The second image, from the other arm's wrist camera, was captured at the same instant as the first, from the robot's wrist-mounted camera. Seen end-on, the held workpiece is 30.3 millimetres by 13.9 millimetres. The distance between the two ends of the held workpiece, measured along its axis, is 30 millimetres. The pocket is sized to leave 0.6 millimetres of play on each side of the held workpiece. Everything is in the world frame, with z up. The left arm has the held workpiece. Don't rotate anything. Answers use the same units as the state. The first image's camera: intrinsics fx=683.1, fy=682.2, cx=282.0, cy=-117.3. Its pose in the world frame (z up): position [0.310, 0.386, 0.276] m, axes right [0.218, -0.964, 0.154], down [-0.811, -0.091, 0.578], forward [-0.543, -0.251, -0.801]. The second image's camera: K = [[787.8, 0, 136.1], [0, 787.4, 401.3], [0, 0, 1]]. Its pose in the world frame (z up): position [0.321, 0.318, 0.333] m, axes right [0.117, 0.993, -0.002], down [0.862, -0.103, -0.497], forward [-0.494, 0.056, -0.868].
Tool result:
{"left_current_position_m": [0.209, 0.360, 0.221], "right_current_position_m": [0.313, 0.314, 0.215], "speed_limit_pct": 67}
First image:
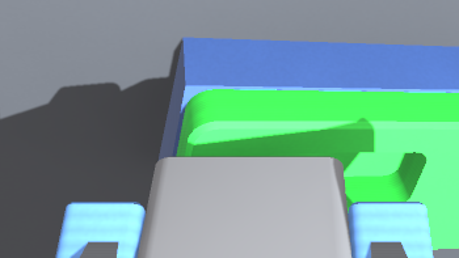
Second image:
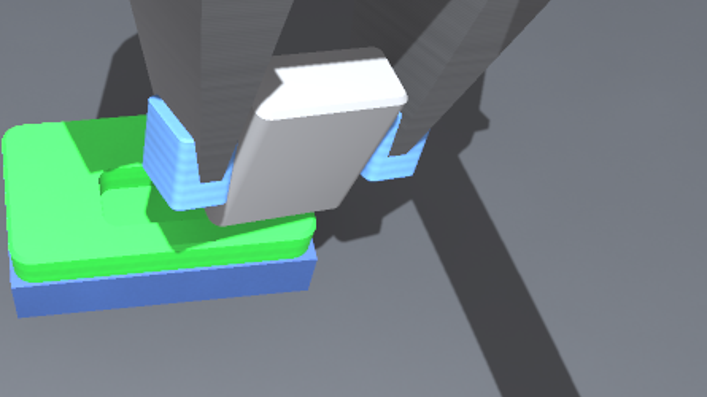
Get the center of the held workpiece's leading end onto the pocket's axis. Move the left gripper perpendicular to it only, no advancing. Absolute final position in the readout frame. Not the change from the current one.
[0.203, 0.342, 0.222]
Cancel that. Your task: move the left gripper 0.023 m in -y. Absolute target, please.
[0.209, 0.337, 0.221]
